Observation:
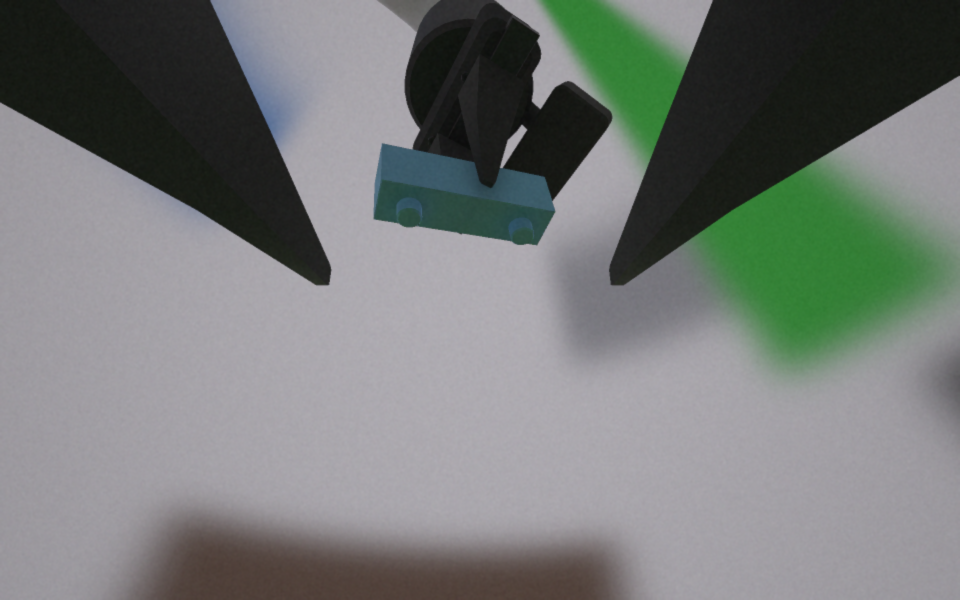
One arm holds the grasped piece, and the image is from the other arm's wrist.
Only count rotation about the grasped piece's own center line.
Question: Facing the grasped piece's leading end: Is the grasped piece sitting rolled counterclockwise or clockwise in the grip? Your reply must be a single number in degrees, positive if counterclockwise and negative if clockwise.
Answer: 13
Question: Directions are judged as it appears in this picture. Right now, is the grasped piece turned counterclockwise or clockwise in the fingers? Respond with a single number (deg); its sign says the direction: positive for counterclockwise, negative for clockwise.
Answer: 13
